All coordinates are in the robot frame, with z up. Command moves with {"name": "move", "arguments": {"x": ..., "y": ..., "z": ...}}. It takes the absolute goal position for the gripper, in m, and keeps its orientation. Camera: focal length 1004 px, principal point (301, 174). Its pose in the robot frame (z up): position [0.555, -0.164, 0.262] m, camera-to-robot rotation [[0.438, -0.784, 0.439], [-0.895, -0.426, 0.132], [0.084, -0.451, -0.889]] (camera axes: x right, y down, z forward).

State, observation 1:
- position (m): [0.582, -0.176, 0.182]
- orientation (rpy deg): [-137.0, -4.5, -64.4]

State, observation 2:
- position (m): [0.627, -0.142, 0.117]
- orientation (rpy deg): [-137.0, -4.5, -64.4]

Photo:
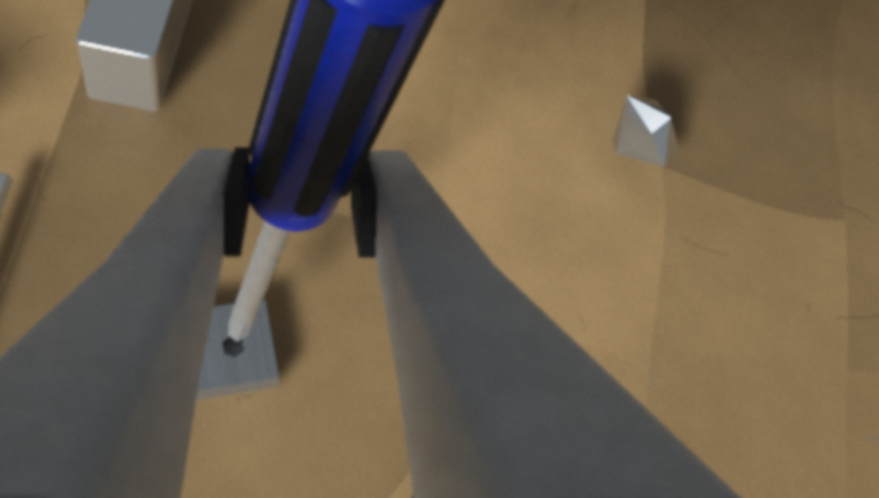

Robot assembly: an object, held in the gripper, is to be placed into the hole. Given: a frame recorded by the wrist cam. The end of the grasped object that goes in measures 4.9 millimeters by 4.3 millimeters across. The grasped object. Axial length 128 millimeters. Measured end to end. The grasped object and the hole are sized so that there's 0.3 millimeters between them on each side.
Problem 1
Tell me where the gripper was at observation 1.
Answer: [0.582, -0.176, 0.182]
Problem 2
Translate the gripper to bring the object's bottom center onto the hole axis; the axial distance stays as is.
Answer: {"name": "move", "arguments": {"x": 0.627, "y": -0.141, "z": 0.117}}
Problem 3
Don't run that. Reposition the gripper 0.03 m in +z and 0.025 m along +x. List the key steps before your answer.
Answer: Now at [0.627, -0.142, 0.117]
Move by [0.025, 0.000, 0.030]
x: 0.627 + 0.025 = 0.652
y: -0.142 + 0.000 = -0.142
z: 0.117 + 0.030 = 0.147
So: {"name": "move", "arguments": {"x": 0.652, "y": -0.142, "z": 0.147}}
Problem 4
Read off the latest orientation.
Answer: [-137.0, -4.5, -64.4]
